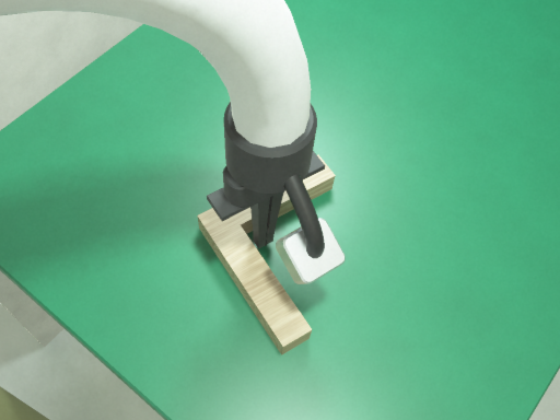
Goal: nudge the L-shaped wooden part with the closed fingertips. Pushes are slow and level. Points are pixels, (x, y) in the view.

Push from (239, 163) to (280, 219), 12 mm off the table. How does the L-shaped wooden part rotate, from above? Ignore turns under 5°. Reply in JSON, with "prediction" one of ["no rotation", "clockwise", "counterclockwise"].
{"prediction": "clockwise"}
